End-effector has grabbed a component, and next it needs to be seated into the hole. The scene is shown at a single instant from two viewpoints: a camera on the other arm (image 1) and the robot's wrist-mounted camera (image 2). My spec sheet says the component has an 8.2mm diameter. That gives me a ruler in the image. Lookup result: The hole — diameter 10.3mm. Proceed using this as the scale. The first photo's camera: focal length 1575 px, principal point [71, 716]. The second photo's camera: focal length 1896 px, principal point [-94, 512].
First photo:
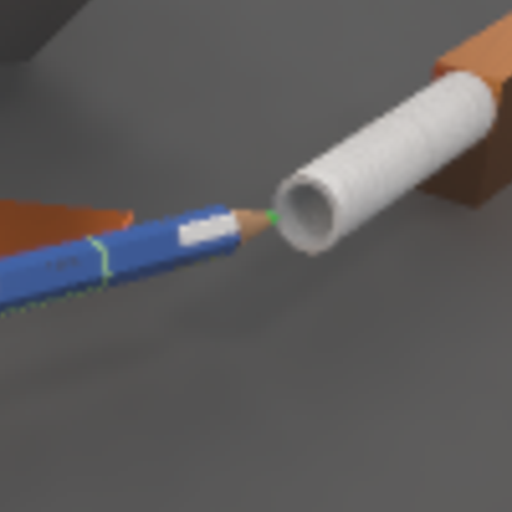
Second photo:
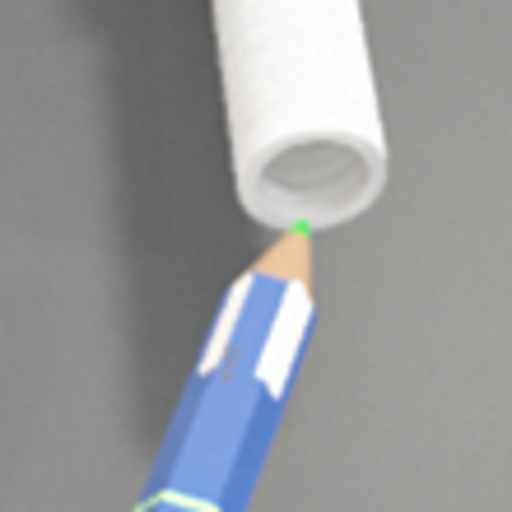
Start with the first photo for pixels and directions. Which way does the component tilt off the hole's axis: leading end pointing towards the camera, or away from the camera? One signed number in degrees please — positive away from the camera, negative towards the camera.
-15.3
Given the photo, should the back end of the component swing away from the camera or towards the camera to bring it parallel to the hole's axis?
towards
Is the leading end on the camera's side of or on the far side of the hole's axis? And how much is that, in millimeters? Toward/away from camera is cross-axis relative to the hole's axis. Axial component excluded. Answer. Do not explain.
0 mm
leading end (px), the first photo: [279, 217]
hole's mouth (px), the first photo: [306, 214]
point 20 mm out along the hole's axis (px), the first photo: [241, 258]
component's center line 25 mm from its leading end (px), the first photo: [151, 249]
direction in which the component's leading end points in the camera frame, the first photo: [0.86, -0.33, 0.38]
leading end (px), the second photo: [303, 221]
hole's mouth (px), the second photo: [312, 180]
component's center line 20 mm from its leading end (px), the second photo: [239, 384]
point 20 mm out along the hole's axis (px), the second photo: [340, 352]
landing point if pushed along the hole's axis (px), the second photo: [295, 169]
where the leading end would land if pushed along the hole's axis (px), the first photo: [298, 203]
